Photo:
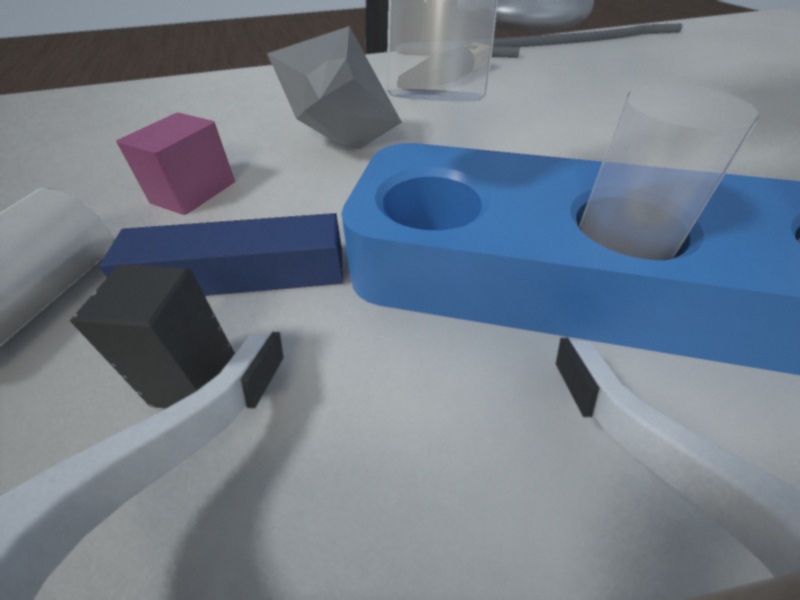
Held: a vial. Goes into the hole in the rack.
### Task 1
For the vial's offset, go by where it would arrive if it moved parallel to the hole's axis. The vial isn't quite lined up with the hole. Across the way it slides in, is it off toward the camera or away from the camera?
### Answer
away

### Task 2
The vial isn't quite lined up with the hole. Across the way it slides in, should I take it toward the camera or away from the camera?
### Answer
toward

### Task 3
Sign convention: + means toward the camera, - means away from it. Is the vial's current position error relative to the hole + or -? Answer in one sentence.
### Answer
The error is -.

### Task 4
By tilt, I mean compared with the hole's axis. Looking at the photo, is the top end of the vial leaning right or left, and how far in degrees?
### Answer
Right, 2°

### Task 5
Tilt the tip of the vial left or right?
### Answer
Right

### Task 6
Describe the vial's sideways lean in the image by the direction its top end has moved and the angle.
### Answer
Right, 2°

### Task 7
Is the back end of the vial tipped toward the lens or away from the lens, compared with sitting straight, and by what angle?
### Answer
Away from the lens, 23°

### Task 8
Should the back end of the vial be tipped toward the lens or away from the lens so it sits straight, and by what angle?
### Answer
Toward the lens, 23°
